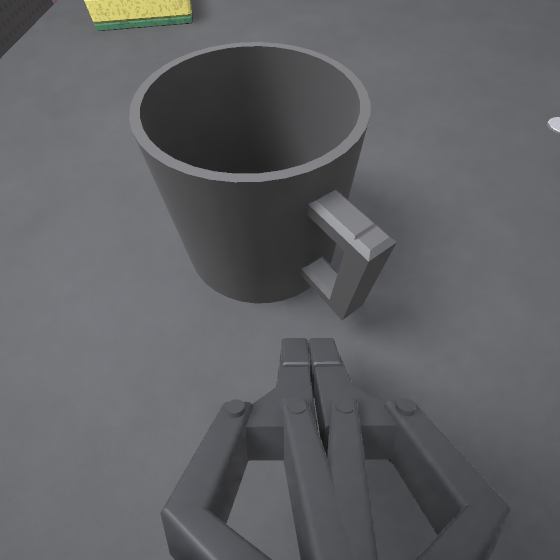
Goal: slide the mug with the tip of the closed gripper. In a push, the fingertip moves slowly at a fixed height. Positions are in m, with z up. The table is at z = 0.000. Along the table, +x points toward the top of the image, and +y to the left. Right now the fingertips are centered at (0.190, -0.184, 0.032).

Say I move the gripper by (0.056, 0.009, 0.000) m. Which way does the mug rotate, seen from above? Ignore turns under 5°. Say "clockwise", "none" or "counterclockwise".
none

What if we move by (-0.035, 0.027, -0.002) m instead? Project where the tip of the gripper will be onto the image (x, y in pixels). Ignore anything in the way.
(224, 468)
